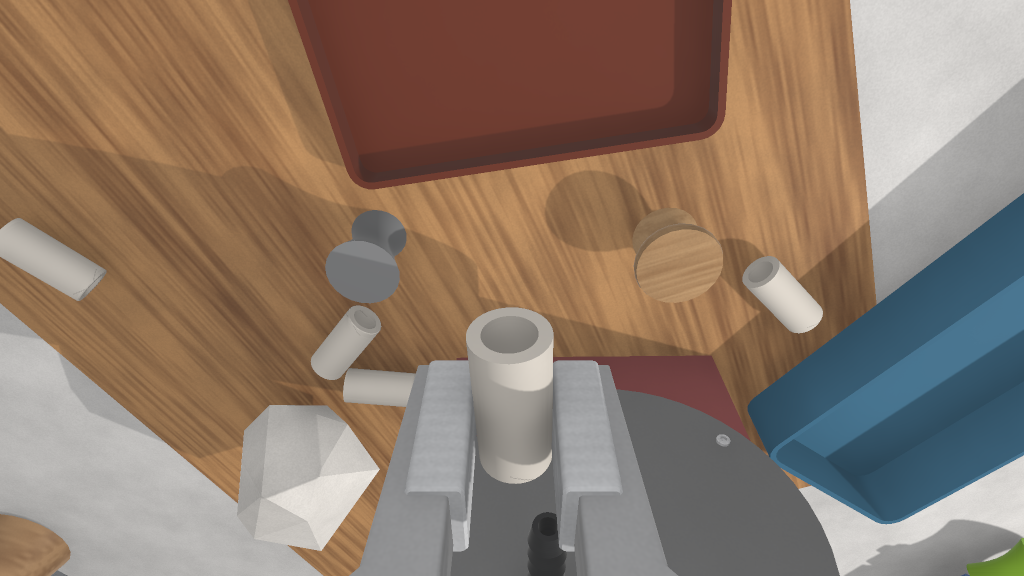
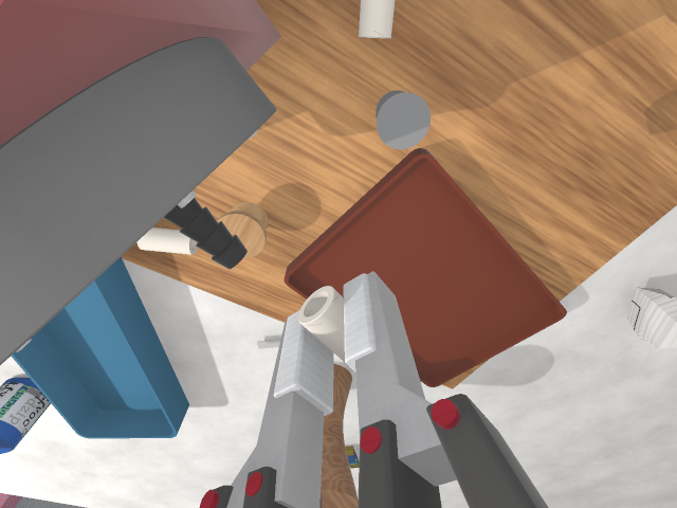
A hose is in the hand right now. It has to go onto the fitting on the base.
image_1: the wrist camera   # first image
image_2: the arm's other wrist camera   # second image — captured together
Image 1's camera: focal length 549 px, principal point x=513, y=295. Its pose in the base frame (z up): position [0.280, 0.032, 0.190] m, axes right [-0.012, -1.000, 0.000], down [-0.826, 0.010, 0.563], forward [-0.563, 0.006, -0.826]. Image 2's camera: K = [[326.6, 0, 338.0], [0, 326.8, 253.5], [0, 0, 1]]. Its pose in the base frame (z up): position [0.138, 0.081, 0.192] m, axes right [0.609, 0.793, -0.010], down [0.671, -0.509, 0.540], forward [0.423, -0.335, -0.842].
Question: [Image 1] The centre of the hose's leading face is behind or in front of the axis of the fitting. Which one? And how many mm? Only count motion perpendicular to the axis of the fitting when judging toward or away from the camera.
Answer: in front, 0.6 mm
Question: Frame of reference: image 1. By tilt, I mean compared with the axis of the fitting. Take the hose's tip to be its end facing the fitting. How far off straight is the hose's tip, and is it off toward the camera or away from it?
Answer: 2.0°, away from the camera
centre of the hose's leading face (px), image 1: x=515, y=453
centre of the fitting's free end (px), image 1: x=548, y=526
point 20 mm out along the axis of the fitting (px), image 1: x=550, y=472
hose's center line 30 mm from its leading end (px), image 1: x=510, y=345
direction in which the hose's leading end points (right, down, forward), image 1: [0.04, 0.81, 0.59]
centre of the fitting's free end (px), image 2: x=237, y=259
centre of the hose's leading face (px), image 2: x=315, y=303
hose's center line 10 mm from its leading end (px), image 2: x=335, y=322
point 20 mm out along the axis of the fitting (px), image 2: x=284, y=301
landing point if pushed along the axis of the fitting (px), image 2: x=255, y=246
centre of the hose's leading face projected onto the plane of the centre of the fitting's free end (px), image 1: x=516, y=527
